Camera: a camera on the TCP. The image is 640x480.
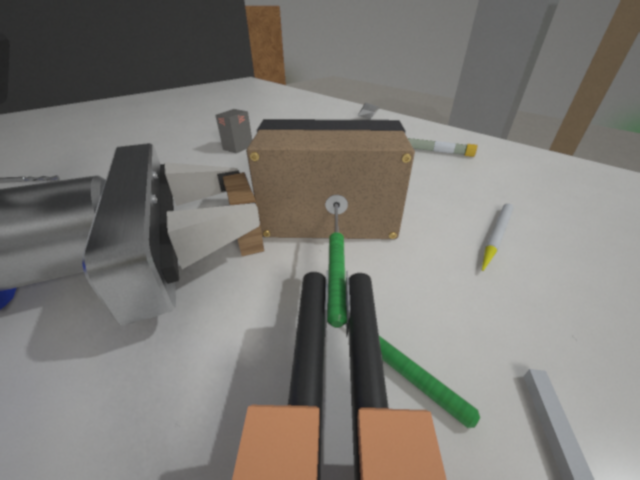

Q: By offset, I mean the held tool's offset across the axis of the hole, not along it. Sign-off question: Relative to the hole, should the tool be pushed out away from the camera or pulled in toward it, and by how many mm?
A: Out away from the camera, 2 mm
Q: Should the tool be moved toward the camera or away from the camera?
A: away from the camera
